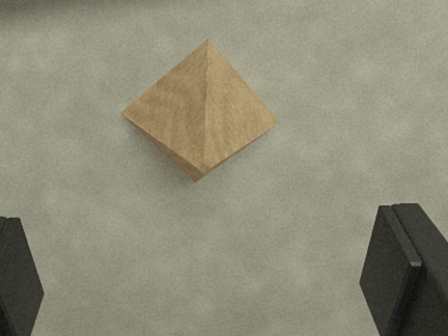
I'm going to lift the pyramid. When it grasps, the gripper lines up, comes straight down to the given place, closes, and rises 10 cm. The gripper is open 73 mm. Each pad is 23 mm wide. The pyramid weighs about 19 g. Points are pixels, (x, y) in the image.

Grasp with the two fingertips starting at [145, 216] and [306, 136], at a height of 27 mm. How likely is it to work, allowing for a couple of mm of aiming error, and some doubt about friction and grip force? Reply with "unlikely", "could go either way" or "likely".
could go either way
